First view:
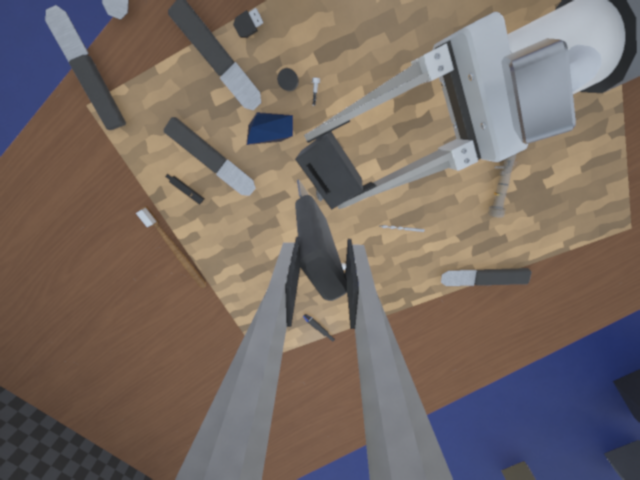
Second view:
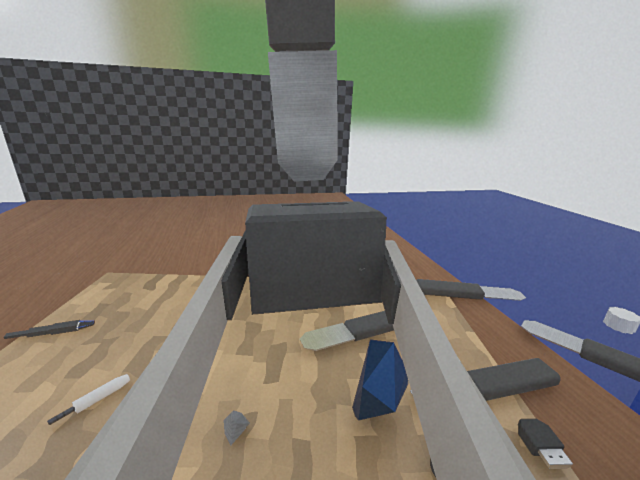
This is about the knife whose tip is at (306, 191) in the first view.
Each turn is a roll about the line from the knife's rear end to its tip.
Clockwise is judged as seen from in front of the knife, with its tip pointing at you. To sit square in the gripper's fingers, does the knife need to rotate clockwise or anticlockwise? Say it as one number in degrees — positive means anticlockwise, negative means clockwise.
+32

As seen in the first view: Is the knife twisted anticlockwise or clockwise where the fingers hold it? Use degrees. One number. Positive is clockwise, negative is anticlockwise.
-32
